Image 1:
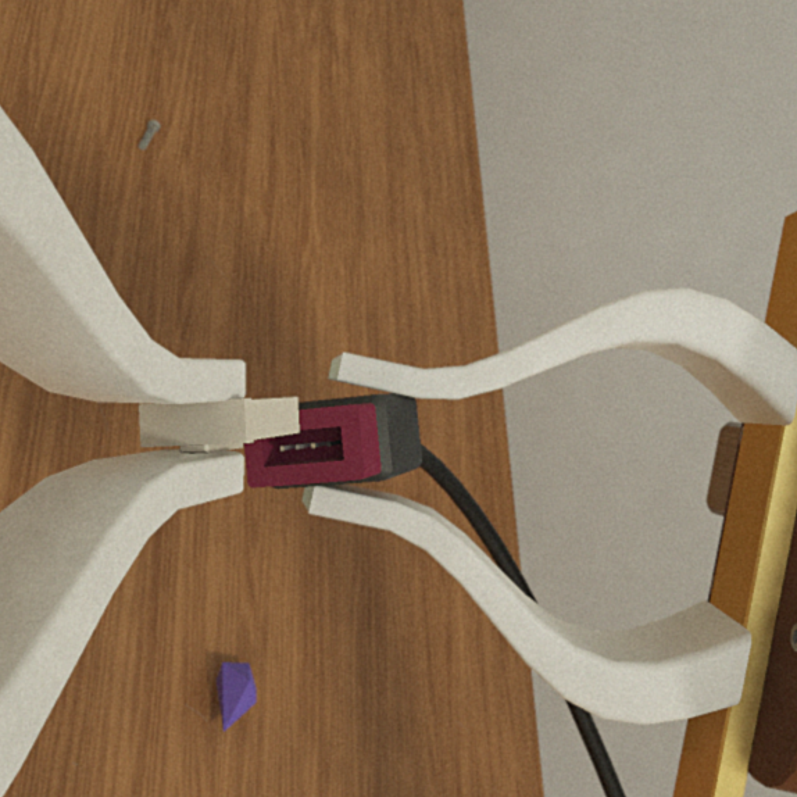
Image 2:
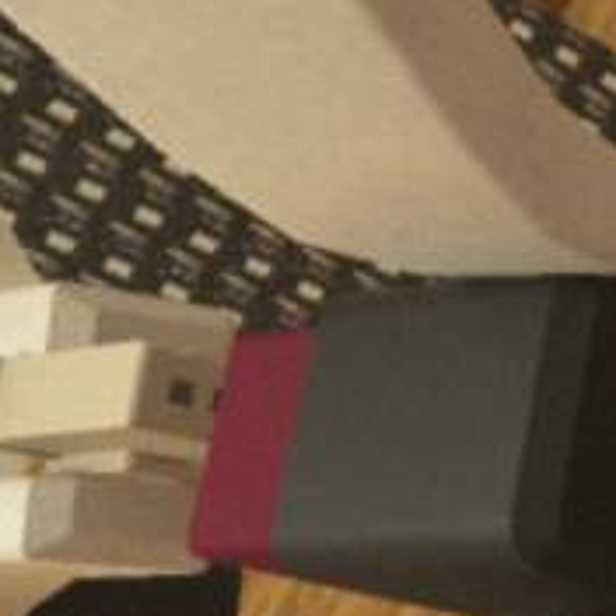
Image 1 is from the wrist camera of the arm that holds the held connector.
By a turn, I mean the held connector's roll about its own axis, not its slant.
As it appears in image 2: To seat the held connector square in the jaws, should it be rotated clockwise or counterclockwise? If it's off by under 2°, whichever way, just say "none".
counterclockwise
